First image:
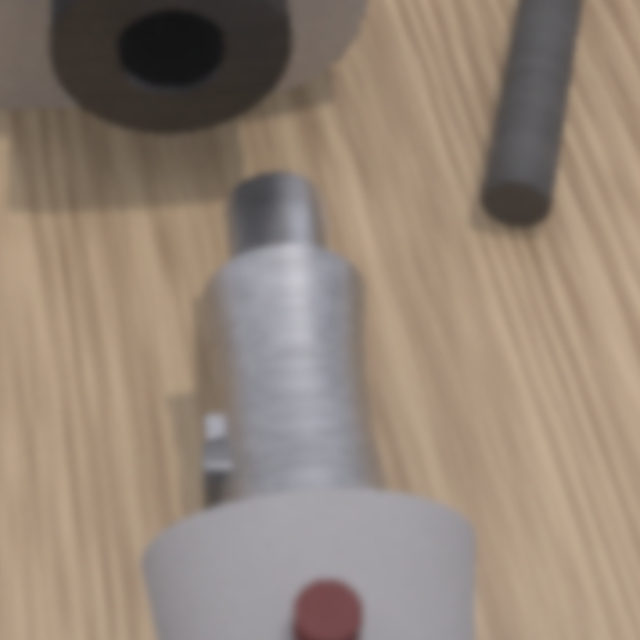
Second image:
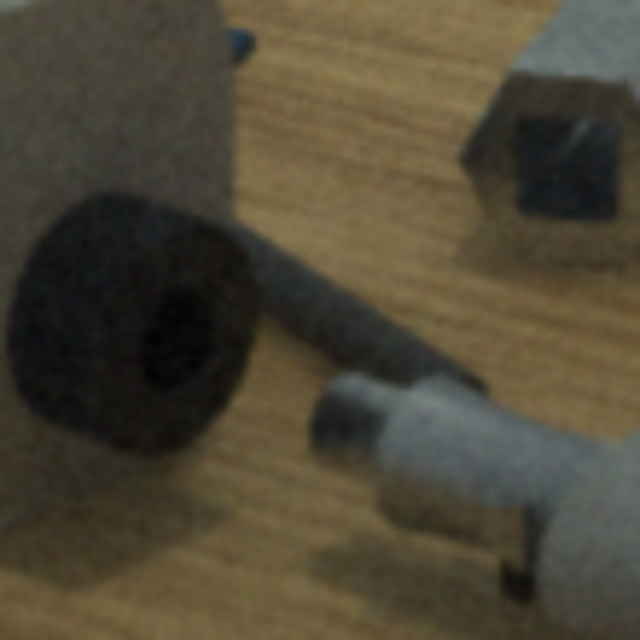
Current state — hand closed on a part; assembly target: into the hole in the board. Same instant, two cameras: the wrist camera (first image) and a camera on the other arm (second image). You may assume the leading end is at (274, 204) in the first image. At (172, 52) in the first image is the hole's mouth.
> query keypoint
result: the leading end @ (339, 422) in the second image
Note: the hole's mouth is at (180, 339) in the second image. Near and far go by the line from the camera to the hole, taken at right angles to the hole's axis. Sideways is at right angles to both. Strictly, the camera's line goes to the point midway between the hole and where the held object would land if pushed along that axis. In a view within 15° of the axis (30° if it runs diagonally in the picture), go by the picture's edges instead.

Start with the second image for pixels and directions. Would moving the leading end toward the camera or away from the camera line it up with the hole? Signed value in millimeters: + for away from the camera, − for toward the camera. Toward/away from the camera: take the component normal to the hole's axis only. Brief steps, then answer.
The second image: leading end at (339, 422), hole at (180, 339)
The first image: leading end at (274, 204), hole at (172, 52)
Let g be the gap along the axis, d the offset away from the second image's camera, and s the offset downward in the second image
s ≈ 1.7 mm
In the second image it looks 13.9 mm out along the axis: 0.75 g + 0.66 d = 13.9
In the first image it looks 7.0 mm across the axis (right is positive): 0.86 d - 0.51 s = 7.0
Solving: g = 10.5 mm, d = 9.1 mm
Final answer: -9.1

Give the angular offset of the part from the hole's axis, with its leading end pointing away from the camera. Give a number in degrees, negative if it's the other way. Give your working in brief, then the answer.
Leading end at (339, 422)
20 mm back along its center line: (536, 494)
If it were straight, that would be at (536, 494)
The difference has a component of 0.0 px away from the camera
At about 7.81 px/mm, that's 0.0 / 7.81 = 0.0 mm
Its tail end leans asin(0.0 / 20) = 0° that way
Final answer: 0

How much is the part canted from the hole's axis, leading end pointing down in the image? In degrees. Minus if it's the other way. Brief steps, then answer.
Leading end at (339, 422)
20 mm back along its center line: (536, 494)
If it were straight, that would be at (536, 494)
The difference has a component of 0.0 px down in the image
At about 14.1 px/mm, that's 0.0 / 14.1 = 0.0 mm
Its tail end leans asin(0.0 / 20) = 0° that way
Final answer: 0
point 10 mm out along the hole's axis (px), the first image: (176, 148)
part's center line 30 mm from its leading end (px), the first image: (311, 573)
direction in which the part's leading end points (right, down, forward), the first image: [-0.09, -0.65, 0.75]
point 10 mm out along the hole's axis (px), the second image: (272, 372)
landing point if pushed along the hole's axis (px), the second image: (243, 387)
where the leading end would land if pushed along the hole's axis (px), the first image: (264, 105)
